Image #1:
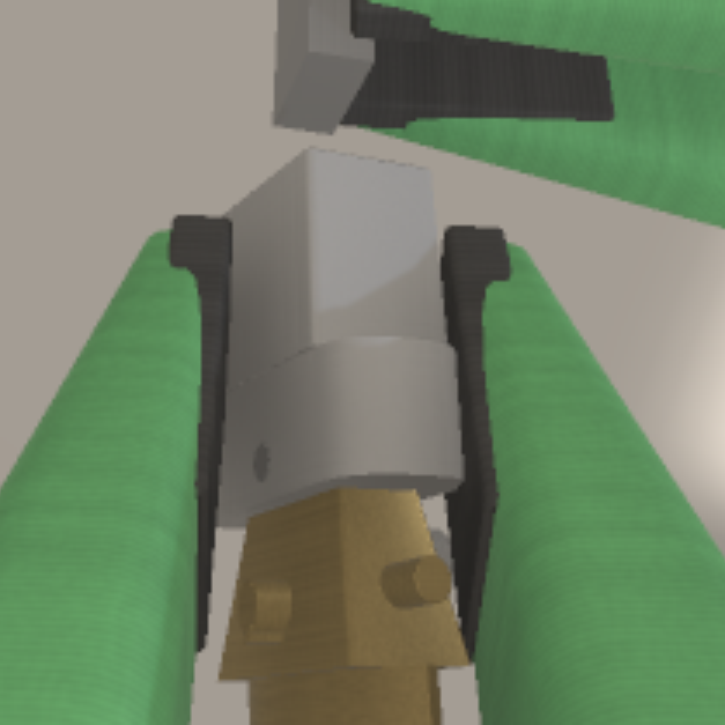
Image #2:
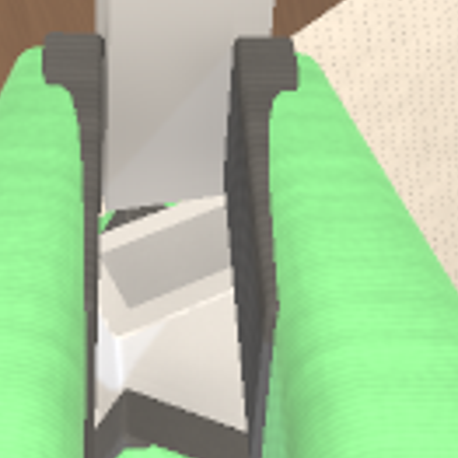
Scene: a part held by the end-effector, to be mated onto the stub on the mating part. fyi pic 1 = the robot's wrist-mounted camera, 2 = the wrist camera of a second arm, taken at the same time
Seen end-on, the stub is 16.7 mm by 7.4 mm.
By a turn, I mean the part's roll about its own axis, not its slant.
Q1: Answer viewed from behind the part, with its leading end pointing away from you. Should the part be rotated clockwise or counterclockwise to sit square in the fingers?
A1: counterclockwise
